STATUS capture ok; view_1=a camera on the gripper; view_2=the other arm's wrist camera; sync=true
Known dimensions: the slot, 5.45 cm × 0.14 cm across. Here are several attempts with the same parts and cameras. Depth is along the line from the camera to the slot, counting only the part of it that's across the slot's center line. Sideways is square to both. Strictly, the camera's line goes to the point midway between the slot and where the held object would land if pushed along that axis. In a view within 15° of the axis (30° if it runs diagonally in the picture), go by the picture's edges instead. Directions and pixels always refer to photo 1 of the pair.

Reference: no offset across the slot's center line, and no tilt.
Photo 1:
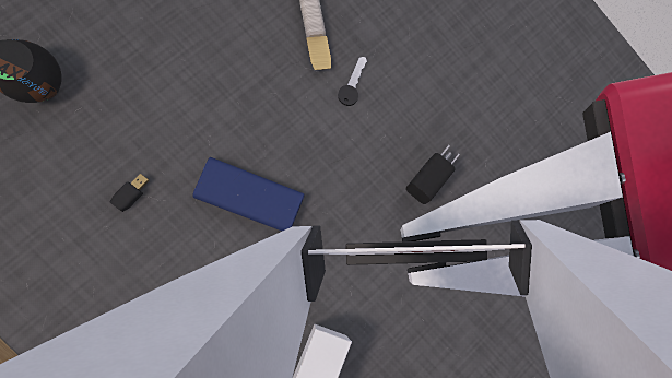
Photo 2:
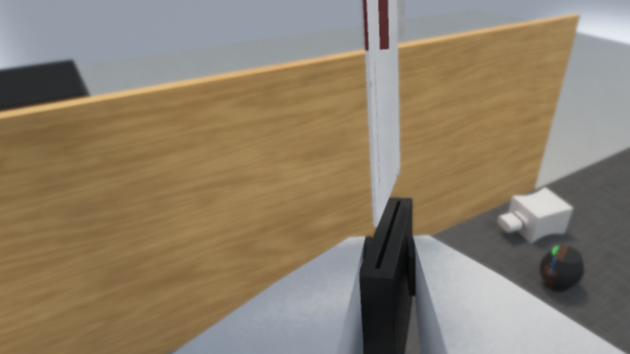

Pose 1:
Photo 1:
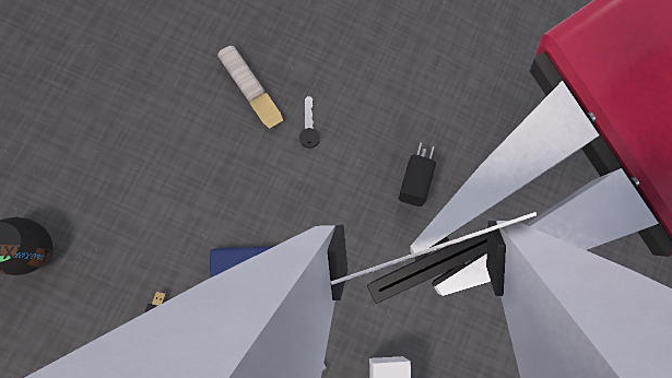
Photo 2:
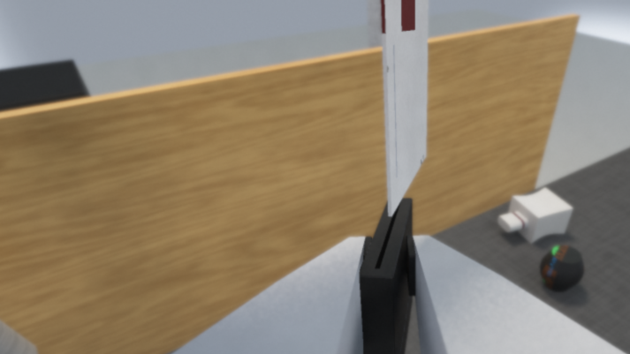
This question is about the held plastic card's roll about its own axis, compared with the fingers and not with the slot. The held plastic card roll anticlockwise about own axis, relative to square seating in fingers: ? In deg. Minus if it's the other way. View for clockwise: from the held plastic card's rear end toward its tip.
17

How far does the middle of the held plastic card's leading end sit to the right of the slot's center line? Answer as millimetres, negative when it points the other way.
-2.7

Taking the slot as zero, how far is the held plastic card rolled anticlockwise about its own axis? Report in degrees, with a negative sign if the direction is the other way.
-6

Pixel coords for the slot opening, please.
[433, 265]

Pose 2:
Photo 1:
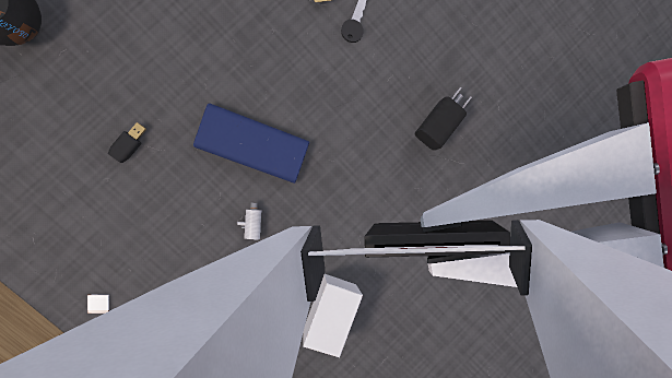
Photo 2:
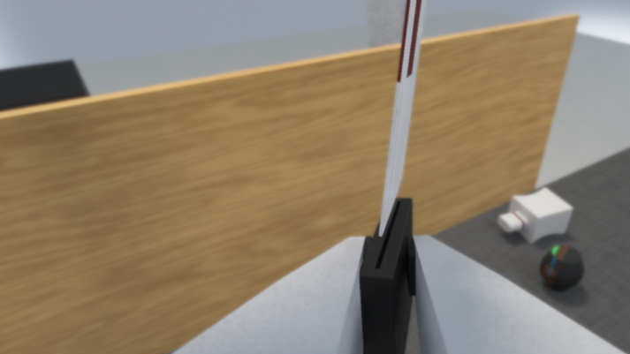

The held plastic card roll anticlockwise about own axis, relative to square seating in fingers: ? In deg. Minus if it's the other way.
0

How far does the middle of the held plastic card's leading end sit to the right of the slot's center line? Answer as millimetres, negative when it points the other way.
-8.6

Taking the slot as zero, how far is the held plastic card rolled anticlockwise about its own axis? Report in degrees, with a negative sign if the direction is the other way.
0

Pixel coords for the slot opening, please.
[437, 244]

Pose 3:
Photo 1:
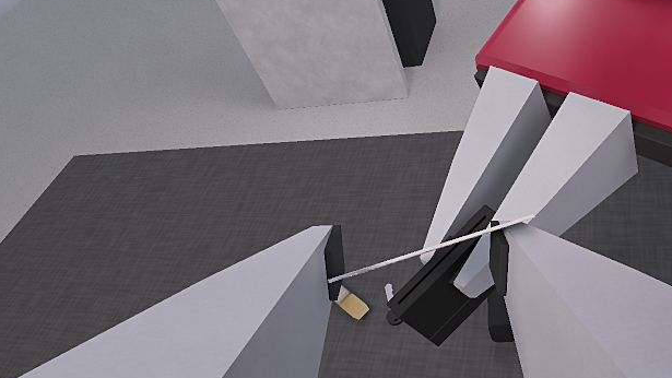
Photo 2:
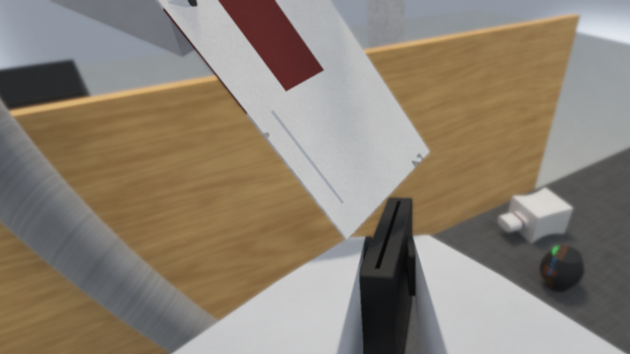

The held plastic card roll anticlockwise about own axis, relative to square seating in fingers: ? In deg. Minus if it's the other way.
16

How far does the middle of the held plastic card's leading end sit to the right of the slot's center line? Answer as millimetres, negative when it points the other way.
-3.0

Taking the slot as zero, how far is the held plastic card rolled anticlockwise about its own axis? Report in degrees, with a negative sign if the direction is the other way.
-28

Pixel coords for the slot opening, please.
[442, 259]
